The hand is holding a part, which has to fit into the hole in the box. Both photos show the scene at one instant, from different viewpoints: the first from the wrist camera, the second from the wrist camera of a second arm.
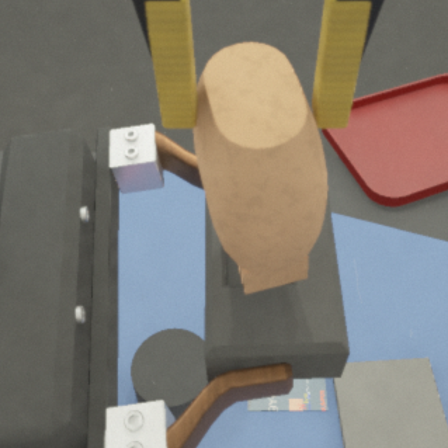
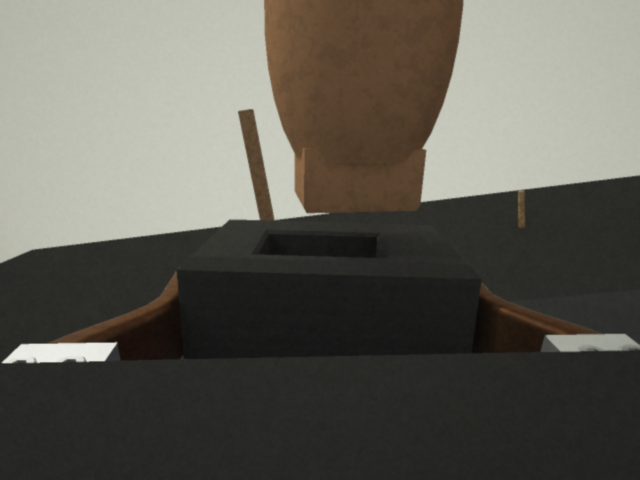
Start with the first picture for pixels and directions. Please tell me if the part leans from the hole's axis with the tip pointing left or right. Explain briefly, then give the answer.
Tip at (263, 243)
50 mm back along its center line: (257, 147)
If it were straight, that would be at (268, 146)
The difference has a component of 11.2 px left
At about 4.16 px/mm, that's 11.2 / 4.16 = 2.7 mm
Its tail end leans asin(2.7 / 50) = 3° that way, so its tip points right
Answer: right
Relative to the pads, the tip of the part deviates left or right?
right
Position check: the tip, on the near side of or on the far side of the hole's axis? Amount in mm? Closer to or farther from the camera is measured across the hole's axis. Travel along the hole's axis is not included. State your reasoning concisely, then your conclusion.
The first picture: tip at (263, 243), hole at (256, 237)
The second picture: tip at (353, 203), hole at (322, 242)
Let g be the gap along the axis, d the offset away from the first picture's camera, and s the offset to the right in the first picture
s ≈ 2.1 mm
In the first picture it looks -1.9 mm out along the axis: 0.46 g + 0.89 d - 0.01 s = -1.9
In the second picture it looks 10.5 mm out along the axis: 0.96 g + 0.03 d + 0.29 s = 10.5
Solving: g = 10.5 mm, d = -7.6 mm
Answer: near side, 7.6 mm
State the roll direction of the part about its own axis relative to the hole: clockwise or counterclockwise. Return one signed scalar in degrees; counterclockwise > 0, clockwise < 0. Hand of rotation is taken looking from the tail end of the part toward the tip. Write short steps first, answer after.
Across its tip, its midline runs from (235, 251) to (291, 236)
Matched to the hole, that would run from (234, 245) to (292, 242)
So it's rolled about 12° counterclockwise
Answer: 12
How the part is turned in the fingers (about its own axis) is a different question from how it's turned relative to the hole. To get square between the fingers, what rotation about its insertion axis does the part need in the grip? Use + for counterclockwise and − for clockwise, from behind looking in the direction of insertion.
-14°
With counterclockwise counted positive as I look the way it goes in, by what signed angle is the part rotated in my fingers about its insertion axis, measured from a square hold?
14°
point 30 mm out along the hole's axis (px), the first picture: (258, 186)
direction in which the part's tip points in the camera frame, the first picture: [0.05, 0.63, 0.77]
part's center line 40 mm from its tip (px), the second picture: (362, 32)
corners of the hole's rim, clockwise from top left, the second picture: (269, 230), (377, 233), (386, 257), (256, 253)
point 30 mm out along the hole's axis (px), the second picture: (325, 124)
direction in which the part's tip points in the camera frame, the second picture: [-0.03, 0.94, 0.33]
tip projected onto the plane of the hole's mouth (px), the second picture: (351, 241)
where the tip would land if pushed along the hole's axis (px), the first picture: (262, 259)
